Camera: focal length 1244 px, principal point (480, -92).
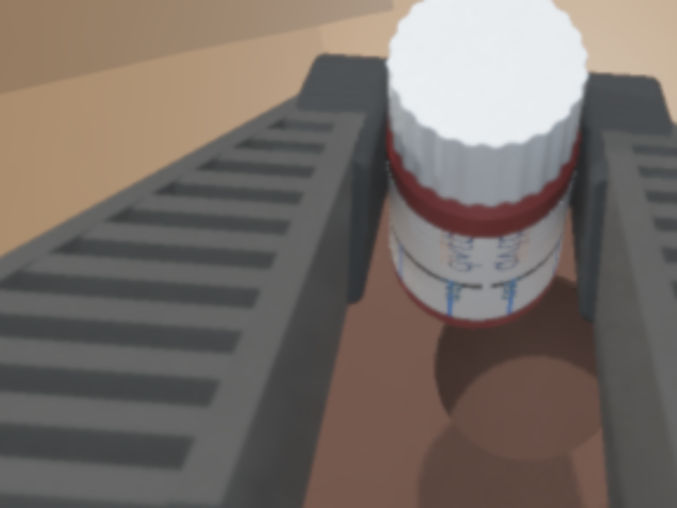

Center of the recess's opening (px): (529, 360)
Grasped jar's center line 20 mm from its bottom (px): (479, 175)
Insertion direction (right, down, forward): [0.08, 0.66, 0.74]
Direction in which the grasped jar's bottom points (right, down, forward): [-0.03, 0.66, 0.75]
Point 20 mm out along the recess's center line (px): (521, 301)
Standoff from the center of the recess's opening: 29.6 mm
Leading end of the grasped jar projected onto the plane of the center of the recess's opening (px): (491, 346)

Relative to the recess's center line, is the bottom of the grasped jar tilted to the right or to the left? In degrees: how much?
7 degrees left

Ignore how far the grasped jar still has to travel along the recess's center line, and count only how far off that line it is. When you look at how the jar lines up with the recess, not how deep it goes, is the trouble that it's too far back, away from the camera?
Yes

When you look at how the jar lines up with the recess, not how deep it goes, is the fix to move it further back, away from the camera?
No
